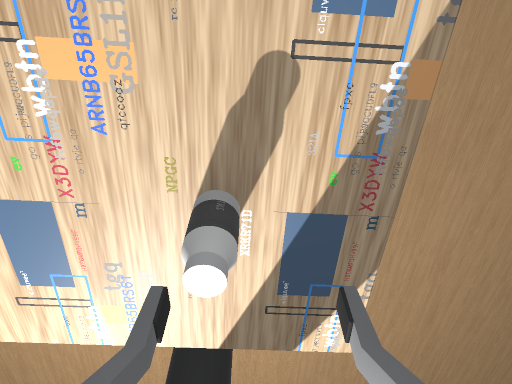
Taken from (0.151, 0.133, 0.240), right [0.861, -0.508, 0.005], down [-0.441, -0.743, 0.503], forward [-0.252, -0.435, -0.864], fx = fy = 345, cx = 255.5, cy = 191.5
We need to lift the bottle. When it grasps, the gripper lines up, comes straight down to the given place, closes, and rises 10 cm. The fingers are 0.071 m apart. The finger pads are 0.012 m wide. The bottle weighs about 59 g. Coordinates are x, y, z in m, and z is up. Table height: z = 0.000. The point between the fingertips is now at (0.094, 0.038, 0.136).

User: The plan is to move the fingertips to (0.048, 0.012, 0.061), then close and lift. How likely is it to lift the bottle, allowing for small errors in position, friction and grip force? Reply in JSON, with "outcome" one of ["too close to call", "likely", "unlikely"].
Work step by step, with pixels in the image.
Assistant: Open fingertips: (162, 259) and (267, 259)
Their height above the table: 0.061 m
Way in: clear.
The fingers overlap it by 0.021 m from their tips.
Width at the pads: 0.034 m
Once gripped, the pads press on it about 25° from head-on.
Weight: about 59 g
Center of mass: (212, 237), 0.000 m horizontally from the middle of where it's gripped
The pads can hold that.
Answer: {"outcome": "likely"}

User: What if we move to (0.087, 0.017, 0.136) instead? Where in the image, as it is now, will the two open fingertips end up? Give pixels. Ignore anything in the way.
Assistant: (185, 330) and (341, 330)

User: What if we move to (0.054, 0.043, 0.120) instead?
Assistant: (104, 295) and (251, 295)
